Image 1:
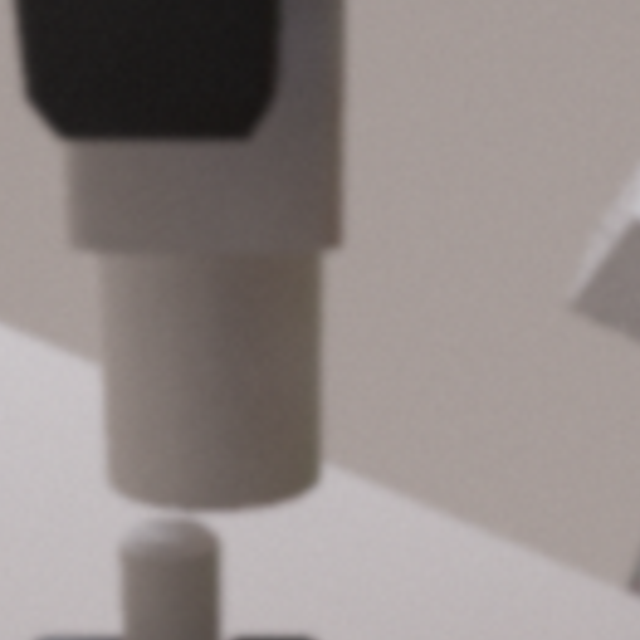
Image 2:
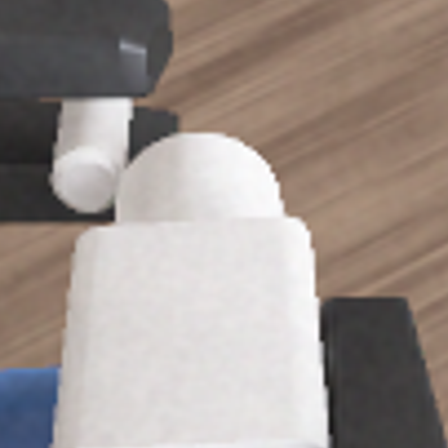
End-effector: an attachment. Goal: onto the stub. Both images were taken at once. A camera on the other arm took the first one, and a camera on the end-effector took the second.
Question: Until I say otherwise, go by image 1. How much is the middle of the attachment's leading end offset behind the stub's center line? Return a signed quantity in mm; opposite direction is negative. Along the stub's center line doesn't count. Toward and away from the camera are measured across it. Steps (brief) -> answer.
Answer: Image 1: leading end at [214, 480], stub at [169, 529]
Image 2: leading end at [198, 204], stub at [87, 185]
Let g be the gap along the axis, d the offset away from image 1's camera, and s the offset to the right in image 1
s ≈ 2.8 mm
In image 1 it looks 2.9 mm out along the axis: 0.95 g + 0.32 d = 2.9
In image 2 it looks 9.1 mm across the axis (right is positive): 0.96 d + 0.26 s = 9.1
Solving: g = 0.1 mm, d = 8.7 mm
Final answer: 8.7
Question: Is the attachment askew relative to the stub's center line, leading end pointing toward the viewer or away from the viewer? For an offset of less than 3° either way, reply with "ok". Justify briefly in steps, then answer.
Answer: If it were straight, the attachment would be seen about 73° from end-on
It's seen about 73° from end-on
Its rear end leans 73 - 73 = 0°
Final answer: ok
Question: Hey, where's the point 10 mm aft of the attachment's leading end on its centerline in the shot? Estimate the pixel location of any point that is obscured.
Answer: [211, 318]
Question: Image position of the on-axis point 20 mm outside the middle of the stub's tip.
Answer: [157, 168]
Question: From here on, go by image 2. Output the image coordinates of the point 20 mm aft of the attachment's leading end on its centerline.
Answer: [197, 345]
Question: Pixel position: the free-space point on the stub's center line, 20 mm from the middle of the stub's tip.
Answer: [72, 325]
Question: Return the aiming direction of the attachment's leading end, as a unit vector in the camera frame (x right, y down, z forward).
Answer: [0.00, -0.61, 0.79]
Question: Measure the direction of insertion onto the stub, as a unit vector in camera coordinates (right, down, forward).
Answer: [0.00, -0.61, 0.79]
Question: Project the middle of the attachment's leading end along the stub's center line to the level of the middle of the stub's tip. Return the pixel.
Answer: [198, 203]
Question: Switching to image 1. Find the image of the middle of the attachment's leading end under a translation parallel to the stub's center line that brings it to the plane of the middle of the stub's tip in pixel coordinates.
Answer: [214, 483]
